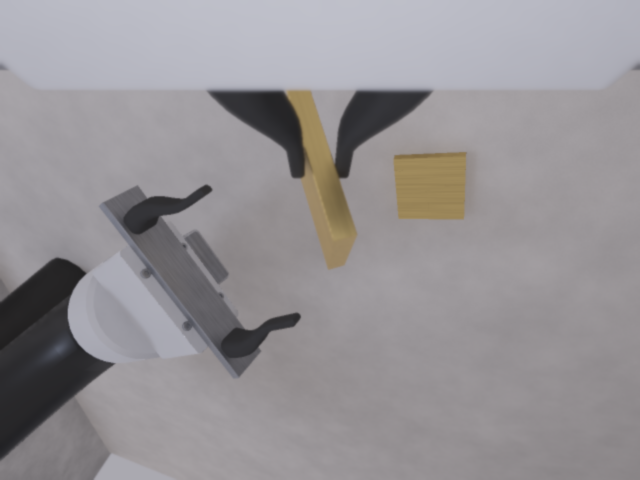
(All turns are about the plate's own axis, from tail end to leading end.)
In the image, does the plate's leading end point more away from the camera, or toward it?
away
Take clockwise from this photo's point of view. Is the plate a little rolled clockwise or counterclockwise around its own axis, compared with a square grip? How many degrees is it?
16° counterclockwise
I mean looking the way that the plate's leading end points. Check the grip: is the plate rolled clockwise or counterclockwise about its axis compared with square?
counterclockwise
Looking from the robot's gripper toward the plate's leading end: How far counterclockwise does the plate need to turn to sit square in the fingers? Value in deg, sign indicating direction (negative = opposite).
-16
